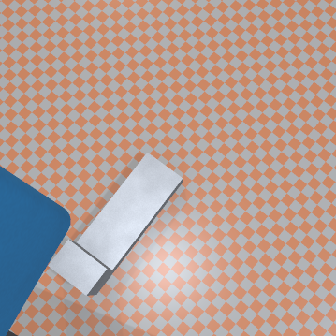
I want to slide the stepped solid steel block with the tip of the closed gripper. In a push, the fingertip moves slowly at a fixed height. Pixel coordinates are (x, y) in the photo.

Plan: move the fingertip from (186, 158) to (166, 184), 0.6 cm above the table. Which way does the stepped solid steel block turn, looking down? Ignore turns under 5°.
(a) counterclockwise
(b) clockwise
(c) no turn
c
